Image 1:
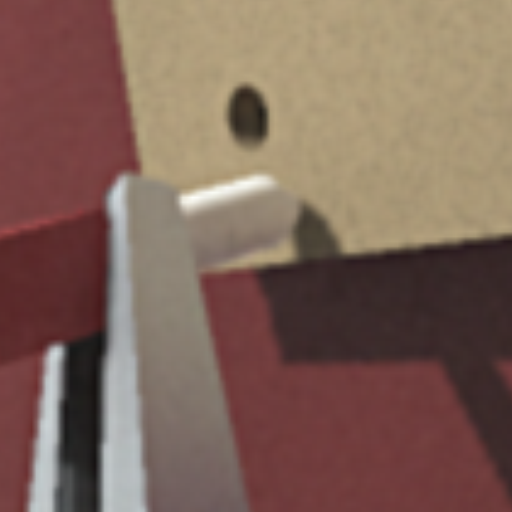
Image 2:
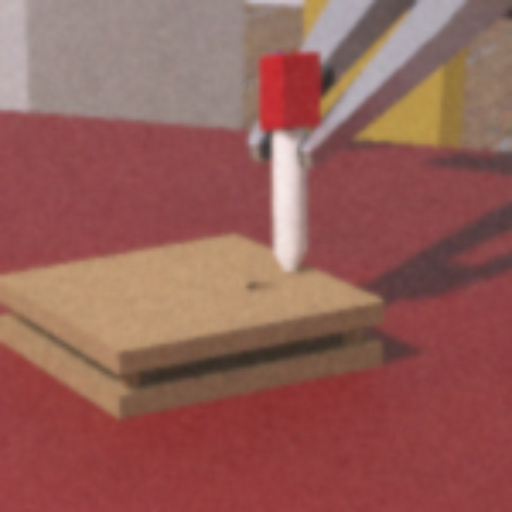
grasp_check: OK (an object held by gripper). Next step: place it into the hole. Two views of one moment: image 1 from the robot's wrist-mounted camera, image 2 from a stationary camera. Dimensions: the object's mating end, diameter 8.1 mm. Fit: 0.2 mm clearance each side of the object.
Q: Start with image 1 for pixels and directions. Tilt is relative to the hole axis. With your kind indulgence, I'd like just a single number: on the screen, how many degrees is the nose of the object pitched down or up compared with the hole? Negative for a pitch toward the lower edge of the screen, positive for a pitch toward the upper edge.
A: +5°

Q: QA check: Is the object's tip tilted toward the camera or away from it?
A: The tip is tilted 14° away from the camera.

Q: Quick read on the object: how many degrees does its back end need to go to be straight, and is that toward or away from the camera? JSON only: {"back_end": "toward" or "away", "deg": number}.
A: {"back_end": "away", "deg": 14}

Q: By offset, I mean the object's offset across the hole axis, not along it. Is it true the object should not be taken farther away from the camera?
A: No

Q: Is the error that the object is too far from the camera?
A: No
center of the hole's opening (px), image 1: (247, 118)
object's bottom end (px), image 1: (290, 204)
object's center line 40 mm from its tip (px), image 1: (39, 282)
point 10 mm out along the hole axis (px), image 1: (180, 124)
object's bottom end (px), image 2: (290, 270)
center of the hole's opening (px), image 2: (263, 285)
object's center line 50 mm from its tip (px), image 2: (290, 60)
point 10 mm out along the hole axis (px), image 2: (264, 245)
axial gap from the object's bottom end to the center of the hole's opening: 0.5 mm
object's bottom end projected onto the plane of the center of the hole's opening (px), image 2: (290, 272)
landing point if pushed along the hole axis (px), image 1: (294, 203)

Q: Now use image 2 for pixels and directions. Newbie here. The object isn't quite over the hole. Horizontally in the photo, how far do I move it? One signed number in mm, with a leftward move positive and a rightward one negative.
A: +6.6 mm

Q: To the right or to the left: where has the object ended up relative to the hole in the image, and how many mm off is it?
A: To the right, 6.6 mm

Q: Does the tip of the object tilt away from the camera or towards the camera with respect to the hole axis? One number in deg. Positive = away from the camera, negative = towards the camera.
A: -14

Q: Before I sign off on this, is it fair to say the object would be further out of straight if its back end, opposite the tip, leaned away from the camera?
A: Yes
